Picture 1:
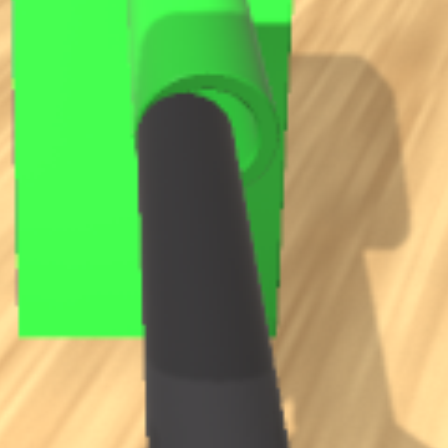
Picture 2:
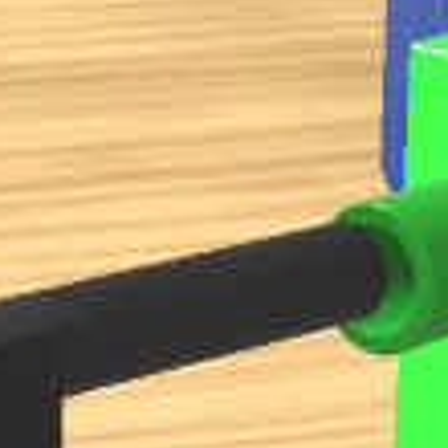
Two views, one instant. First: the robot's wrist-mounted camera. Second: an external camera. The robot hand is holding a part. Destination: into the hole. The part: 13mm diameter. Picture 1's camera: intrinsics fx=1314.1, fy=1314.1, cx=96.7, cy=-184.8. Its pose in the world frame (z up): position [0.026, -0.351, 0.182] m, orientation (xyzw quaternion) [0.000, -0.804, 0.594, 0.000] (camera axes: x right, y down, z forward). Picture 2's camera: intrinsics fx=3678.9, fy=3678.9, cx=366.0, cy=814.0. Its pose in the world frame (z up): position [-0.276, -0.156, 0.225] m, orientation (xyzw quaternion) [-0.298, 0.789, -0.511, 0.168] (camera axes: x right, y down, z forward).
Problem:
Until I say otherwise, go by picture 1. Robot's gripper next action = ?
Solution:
Tilt the part's rear end 2 degrees farther from the camera, pivoting on its leading end. Move the part 3 mm right and 1 mm farther from the camera. Then slide it straight in.
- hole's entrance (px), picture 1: [206, 137]
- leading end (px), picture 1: [184, 137]
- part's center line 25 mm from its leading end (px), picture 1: [196, 244]
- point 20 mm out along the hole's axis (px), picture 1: [220, 224]
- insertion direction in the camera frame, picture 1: [0.00, -0.29, 0.96]
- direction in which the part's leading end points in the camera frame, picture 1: [0.01, -0.26, 0.97]
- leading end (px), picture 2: [348, 271]
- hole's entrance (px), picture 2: [372, 280]
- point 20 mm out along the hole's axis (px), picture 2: [269, 312]
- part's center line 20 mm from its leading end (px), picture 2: [242, 297]
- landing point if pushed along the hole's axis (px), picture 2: [354, 269]
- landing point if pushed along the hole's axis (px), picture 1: [184, 132]
